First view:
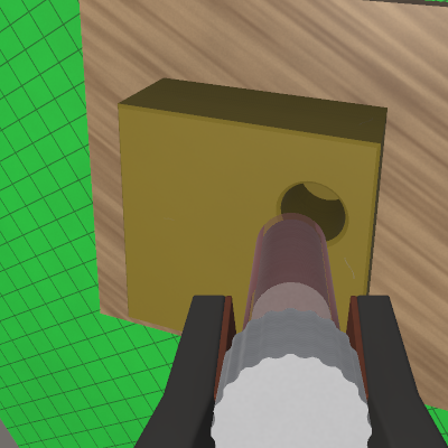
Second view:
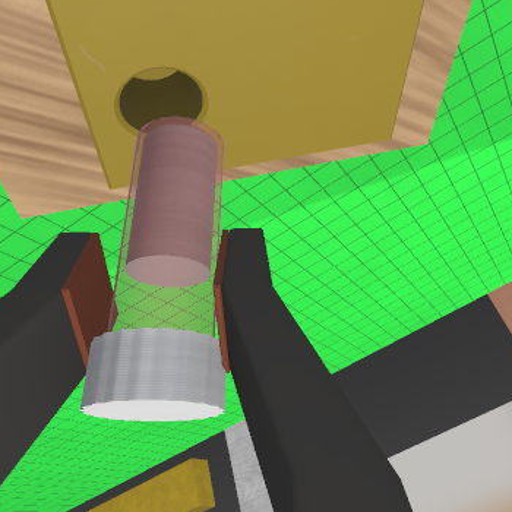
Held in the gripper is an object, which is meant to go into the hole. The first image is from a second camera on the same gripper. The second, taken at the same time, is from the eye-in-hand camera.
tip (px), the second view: (181, 140)
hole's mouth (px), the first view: (311, 215)
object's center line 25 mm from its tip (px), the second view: (171, 242)
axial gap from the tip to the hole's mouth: 14 mm
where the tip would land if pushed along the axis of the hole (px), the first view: (303, 216)
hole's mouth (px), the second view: (162, 106)

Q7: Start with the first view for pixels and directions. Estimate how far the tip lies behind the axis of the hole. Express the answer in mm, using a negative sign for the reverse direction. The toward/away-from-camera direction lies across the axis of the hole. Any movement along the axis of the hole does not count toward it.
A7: 1

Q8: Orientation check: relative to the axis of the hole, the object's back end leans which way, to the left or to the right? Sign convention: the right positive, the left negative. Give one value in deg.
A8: 11

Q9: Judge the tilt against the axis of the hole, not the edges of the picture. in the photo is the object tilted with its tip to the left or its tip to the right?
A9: left
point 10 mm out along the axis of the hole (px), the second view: (168, 133)
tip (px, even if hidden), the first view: (291, 245)

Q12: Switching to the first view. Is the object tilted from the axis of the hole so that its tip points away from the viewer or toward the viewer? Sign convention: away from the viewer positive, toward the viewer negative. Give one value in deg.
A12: 15

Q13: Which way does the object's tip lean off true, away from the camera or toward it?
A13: Away
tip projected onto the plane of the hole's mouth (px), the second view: (172, 102)
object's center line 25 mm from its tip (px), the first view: (291, 301)

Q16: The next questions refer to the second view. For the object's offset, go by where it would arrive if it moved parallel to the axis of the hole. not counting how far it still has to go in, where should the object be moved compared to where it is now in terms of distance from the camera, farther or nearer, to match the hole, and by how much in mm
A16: farther, 1 mm

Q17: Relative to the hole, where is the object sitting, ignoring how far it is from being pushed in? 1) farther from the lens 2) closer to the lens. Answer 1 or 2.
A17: 2
